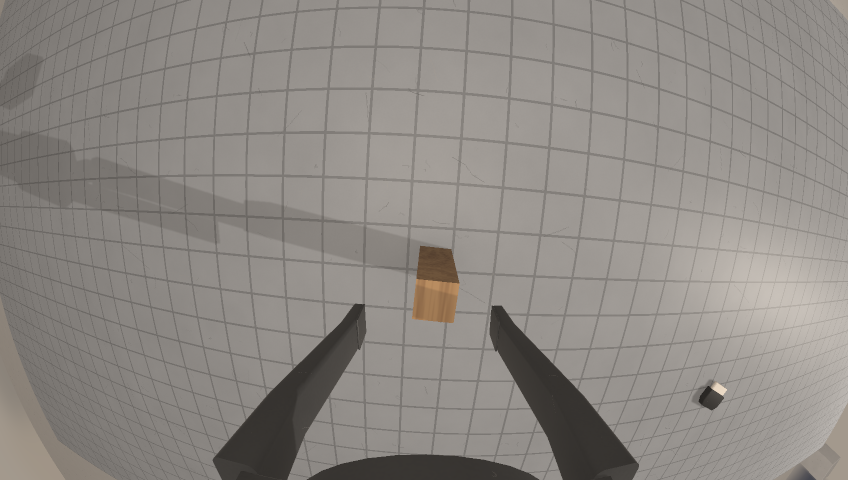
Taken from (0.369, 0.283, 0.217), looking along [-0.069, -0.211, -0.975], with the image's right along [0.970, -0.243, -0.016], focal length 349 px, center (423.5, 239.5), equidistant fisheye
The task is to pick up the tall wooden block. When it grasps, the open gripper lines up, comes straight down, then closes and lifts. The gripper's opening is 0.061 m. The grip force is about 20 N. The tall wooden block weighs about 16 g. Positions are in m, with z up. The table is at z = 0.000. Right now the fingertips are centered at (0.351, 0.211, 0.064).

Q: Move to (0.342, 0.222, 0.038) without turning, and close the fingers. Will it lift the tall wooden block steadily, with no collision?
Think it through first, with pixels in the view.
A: Open fingertips: (352, 283) and (463, 284)
Their height above the table: 0.038 m
Way in: clear.
The fingers overlap it by 0.026 m from their tips.
Width at the pads: 0.025 m
Once gripped, the pads press on it head-on.
Weight: about 16 g
Center of mass: (434, 279), 0.001 m horizontally from the middle of where it's gripped
The pads can hold that.
Answer: Yes
